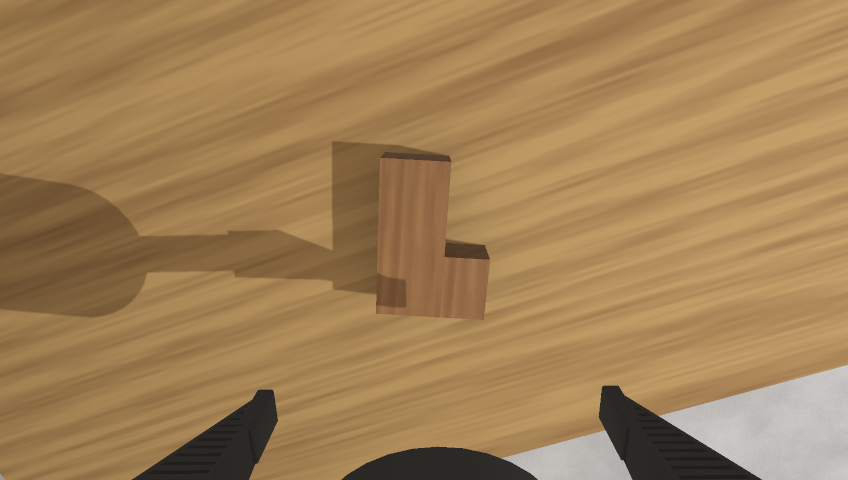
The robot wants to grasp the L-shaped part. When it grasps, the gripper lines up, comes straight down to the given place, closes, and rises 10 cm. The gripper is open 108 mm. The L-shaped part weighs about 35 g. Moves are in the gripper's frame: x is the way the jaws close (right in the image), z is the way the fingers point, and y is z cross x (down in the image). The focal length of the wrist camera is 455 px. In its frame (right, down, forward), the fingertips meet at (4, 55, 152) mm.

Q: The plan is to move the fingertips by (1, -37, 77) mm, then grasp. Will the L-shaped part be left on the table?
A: No

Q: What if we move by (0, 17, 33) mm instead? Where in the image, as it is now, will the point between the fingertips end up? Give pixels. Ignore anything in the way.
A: (436, 386)

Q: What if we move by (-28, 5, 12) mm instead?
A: (358, 395)

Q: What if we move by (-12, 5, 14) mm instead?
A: (403, 390)

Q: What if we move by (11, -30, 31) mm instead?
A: (462, 282)

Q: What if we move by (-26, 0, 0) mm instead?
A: (360, 404)

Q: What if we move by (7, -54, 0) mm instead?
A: (456, 249)

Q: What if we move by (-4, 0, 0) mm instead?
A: (423, 403)
